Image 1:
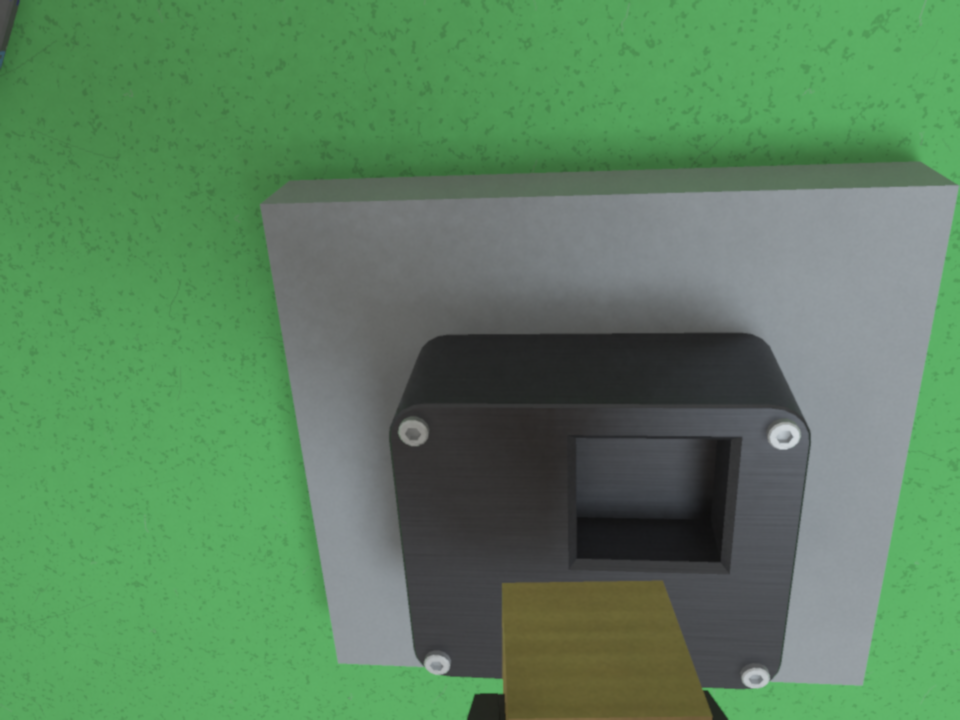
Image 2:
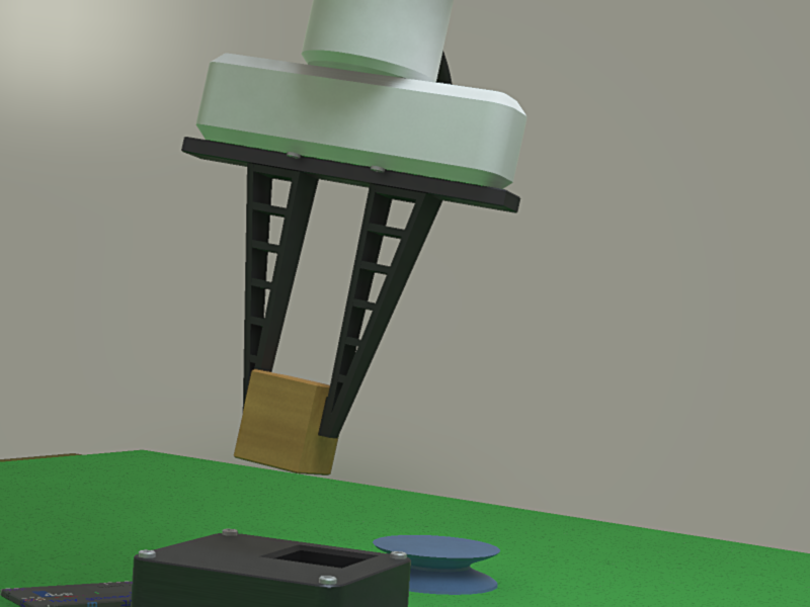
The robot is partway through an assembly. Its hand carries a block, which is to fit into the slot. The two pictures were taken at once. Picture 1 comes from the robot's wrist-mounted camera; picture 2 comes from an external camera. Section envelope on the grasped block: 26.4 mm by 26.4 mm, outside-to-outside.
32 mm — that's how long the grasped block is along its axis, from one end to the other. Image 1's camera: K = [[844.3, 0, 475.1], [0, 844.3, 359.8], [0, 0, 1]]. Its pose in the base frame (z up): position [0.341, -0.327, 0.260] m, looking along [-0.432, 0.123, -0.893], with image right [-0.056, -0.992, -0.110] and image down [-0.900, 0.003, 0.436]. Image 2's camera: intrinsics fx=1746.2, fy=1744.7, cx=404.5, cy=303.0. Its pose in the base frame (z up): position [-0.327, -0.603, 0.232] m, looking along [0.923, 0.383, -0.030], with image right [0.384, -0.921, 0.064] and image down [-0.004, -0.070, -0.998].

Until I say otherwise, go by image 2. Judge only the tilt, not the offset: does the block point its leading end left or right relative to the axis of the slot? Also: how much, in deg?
Left, 9°
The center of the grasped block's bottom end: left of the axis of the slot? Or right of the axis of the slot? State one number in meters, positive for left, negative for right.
0.0154
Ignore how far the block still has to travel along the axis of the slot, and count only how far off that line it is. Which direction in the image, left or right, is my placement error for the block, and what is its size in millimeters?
Left, 15.4 mm
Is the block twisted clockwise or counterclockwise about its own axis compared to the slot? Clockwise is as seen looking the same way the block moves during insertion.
Clockwise
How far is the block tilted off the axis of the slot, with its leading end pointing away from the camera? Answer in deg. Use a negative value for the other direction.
-3
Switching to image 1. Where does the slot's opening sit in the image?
(650, 506)
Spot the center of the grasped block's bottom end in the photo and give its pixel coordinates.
(580, 646)
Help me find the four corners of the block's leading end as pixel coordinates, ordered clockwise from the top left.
(505, 584), (657, 581), (650, 705), (506, 707)
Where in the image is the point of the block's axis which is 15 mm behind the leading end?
(591, 709)
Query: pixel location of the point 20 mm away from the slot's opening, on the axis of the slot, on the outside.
(659, 573)
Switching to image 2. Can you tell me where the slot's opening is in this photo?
(319, 556)
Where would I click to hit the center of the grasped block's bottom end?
(282, 466)
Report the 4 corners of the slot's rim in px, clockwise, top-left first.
(264, 556), (300, 545), (373, 555), (339, 567)
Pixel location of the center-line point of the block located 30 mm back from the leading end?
(300, 385)
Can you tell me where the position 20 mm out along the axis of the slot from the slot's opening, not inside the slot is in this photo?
(323, 500)
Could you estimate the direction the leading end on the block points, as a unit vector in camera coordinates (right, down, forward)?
[-0.21, 0.98, -0.03]
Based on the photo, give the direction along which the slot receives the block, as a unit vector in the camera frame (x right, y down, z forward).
[-0.06, 1.00, 0.03]
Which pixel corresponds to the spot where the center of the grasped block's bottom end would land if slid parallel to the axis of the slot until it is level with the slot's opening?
(276, 553)
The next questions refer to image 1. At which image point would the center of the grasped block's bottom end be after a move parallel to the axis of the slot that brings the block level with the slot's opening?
(579, 532)
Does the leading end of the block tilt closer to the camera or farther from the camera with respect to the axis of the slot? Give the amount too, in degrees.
Farther, 6°
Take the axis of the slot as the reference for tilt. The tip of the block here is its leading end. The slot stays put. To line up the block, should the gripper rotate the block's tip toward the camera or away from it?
Rotate the tip 6° toward the camera.
